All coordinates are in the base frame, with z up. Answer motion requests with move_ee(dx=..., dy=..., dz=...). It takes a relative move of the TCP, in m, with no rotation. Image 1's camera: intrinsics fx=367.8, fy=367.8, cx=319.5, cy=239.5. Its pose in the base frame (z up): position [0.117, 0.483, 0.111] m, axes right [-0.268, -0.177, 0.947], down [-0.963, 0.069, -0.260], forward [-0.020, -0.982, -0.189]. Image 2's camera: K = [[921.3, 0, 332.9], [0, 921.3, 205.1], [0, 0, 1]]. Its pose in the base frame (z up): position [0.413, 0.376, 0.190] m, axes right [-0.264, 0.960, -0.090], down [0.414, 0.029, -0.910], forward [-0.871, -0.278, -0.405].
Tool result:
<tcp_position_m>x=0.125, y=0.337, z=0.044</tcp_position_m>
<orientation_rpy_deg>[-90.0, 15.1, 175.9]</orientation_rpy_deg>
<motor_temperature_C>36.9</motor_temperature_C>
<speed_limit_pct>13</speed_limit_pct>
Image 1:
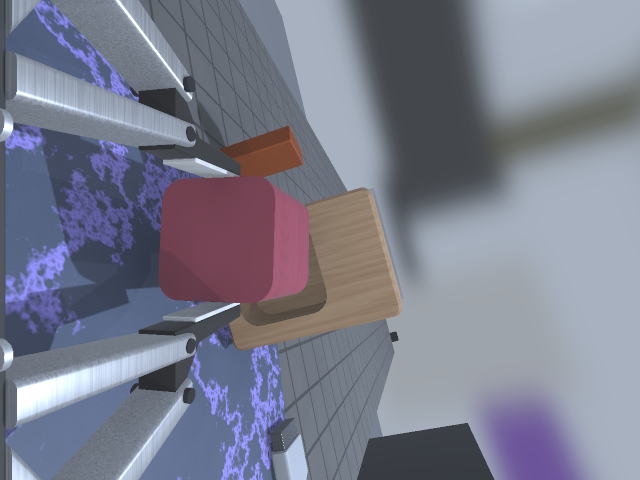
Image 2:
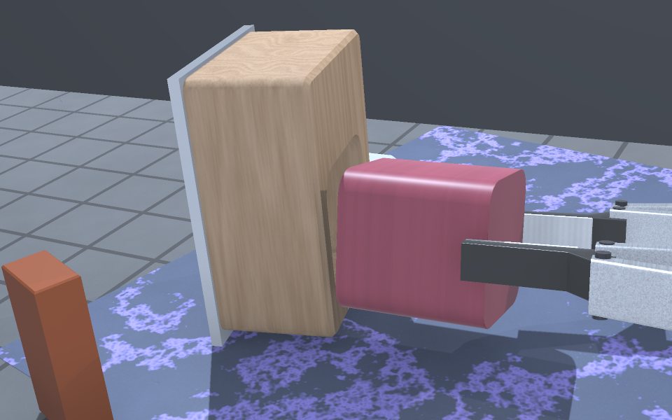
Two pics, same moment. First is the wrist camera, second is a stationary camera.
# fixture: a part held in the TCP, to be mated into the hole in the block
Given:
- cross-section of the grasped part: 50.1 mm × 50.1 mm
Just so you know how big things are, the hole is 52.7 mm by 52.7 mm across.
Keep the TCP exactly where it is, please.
move_ee(dx=0.000, dy=0.000, dz=0.000)

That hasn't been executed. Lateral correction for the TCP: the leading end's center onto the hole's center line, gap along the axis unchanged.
move_ee(dx=-0.017, dy=0.000, dz=-0.002)
